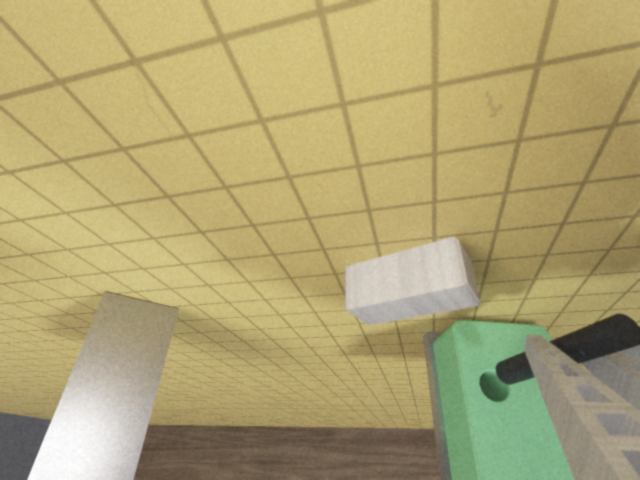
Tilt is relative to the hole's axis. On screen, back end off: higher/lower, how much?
Lower, 3°

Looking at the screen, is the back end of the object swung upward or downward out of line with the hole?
downward

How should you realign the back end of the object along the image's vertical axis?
Tilt it up

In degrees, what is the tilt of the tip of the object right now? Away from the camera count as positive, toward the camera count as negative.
-6°

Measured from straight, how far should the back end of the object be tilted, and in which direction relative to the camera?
6°, toward the camera

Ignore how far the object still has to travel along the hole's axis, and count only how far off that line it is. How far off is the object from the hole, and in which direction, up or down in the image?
2.1 mm up

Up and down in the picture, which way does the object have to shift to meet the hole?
Down

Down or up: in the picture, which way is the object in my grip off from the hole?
up

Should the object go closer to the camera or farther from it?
Closer

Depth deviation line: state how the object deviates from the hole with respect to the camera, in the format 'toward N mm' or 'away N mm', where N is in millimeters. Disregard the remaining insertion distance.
away 2.3 mm

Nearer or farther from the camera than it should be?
farther
